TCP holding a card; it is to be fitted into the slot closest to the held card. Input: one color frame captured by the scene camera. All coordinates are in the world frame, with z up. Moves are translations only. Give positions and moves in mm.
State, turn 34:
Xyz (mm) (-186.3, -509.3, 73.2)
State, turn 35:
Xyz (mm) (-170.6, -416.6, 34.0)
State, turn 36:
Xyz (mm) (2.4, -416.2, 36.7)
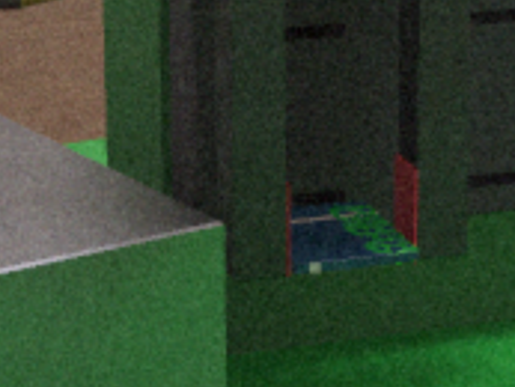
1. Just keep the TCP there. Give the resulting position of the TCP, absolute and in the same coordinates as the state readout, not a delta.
(2.4, -416.2, 36.7)
